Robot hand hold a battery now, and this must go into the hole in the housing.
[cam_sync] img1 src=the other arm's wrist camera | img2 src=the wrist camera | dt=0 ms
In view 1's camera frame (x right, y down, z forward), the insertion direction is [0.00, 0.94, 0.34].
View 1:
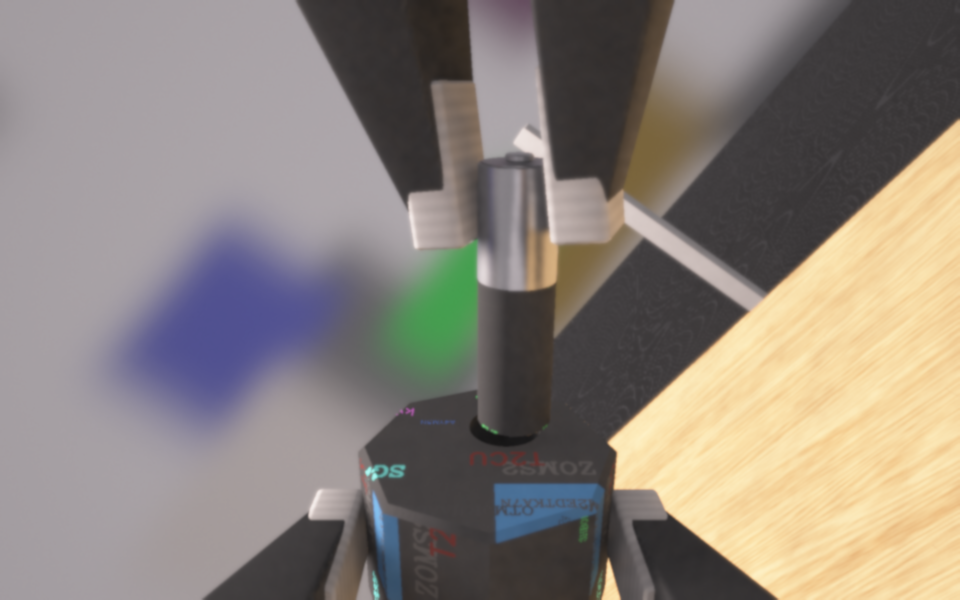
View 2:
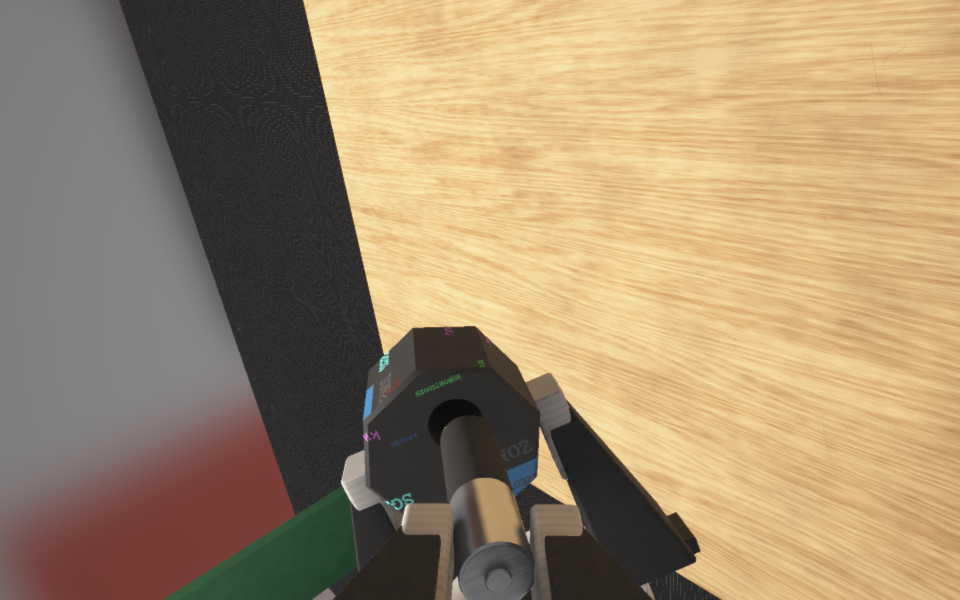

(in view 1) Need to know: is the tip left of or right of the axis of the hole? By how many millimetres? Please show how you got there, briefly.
Tip at (513, 418), hole at (504, 426)
Gap along the axis ≈ 4.0 mm
Pushed straight in, it lands at (513, 435)
Its miss has a component of 8.7 px right
Scale that way ≈ 4.94 px/mm
Offset = 8.7 / 4.94 = 1.8 mm
So: right, 1.8 mm

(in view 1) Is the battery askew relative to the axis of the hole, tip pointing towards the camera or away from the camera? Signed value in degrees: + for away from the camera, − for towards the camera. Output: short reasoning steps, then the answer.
Tip at (513, 418)
50 mm back along its center line: (519, 161)
If it were straight, that would be at (519, 161)
The difference has a component of 0.0 px towards the camera
At about 0.75 px/mm, that's 0.0 / 0.75 = 0.0 mm
Its back end leans asin(0.0 / 50) = 0° that way
So: 0

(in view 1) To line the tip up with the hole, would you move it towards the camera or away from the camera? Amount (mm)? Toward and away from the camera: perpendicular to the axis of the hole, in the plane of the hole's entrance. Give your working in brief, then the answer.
View 1: tip at (513, 418), hole at (504, 426)
View 2: tip at (467, 439), hole at (455, 424)
Let g be the gap along the axis, d the offset away from view 1's camera, and s the offset to the right in view 1
s ≈ 1.8 mm
In view 1 it looks 1.7 mm out along the axis: 0.85 g + 0.52 d = 1.7
In view 2 it looks 4.4 mm out along the axis: 0.47 g - 0.87 d - 0.14 s = 4.4
Solving: g = 4.0 mm, d = -3.2 mm
So: away, 3.2 mm
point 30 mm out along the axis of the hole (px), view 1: (507, 288)
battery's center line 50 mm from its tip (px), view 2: (497, 576)
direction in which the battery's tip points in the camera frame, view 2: [-0.13, -0.27, 0.95]
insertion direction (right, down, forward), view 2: [-0.13, -0.27, 0.95]
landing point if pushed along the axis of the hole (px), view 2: (466, 432)
